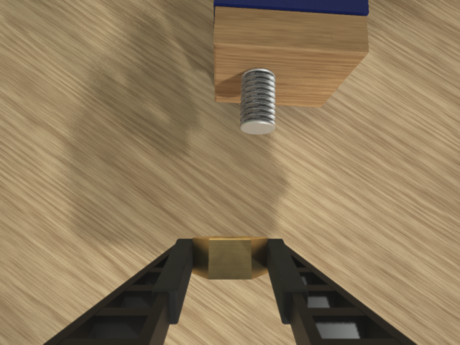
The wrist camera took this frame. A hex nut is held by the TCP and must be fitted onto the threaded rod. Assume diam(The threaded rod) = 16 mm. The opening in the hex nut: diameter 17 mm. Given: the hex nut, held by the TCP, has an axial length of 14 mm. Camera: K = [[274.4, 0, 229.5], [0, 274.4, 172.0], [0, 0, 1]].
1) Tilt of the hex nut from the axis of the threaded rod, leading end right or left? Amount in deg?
2° left

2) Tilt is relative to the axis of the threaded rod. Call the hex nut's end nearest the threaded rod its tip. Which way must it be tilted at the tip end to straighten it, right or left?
right

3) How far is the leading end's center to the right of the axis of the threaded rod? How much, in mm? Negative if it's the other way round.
-10.3

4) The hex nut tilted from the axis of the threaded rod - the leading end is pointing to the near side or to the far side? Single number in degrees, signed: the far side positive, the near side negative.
0

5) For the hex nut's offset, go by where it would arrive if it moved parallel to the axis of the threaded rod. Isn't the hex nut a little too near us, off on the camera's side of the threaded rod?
Yes
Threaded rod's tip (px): [257, 129]
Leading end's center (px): [230, 237]
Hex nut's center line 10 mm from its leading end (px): [230, 263]
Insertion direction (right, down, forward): [0.04, -0.98, 0.19]
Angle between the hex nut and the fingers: 71°
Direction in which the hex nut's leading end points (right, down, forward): [0.00, -0.98, 0.19]
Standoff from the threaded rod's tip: 46.6 mm
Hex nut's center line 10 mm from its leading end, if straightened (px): [229, 263]
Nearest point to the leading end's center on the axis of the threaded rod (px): [255, 237]
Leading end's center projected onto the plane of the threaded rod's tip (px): [233, 125]
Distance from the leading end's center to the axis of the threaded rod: 10.8 mm
